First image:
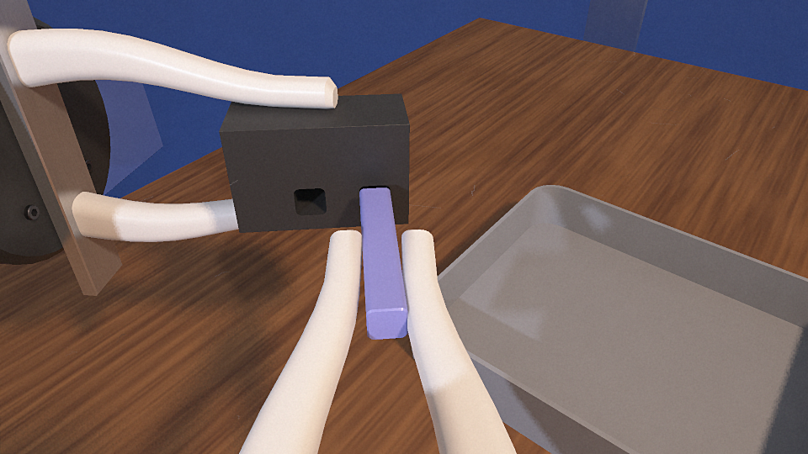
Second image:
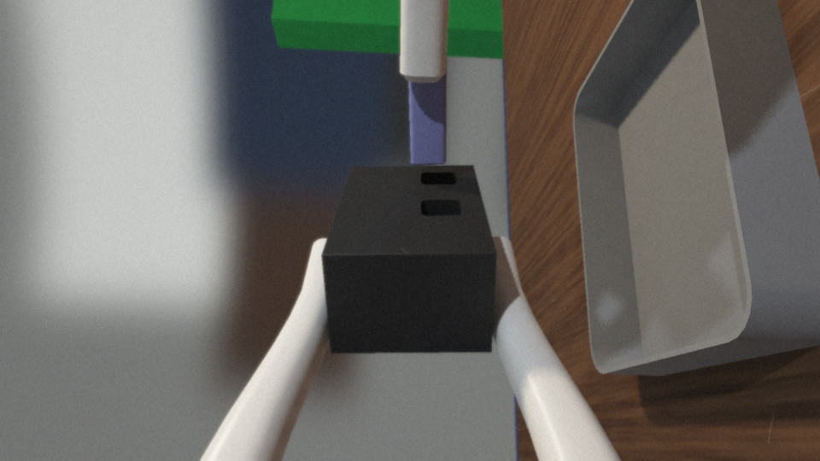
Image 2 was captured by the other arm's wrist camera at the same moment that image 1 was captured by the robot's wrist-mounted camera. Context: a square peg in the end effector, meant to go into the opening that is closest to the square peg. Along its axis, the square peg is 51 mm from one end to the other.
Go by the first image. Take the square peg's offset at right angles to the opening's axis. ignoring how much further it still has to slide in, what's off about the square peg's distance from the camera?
it's too close
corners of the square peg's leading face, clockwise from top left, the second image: (411, 154), (445, 153), (446, 164), (410, 165)
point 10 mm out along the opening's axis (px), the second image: (438, 140)
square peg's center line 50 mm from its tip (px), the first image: (387, 322)
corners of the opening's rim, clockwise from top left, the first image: (359, 186), (390, 184), (390, 211), (360, 212)
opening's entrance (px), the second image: (438, 178)
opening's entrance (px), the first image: (375, 198)
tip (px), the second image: (428, 159)
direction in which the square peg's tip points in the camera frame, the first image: [-0.09, -0.56, 0.82]
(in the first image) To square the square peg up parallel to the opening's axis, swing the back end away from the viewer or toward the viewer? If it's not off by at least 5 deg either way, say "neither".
neither
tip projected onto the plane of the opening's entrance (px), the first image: (374, 191)
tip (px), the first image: (375, 200)
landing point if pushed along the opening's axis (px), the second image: (428, 178)
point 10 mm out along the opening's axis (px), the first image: (377, 217)
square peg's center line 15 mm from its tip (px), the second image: (427, 99)
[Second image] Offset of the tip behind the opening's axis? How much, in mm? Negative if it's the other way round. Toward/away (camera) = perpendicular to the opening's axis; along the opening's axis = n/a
0
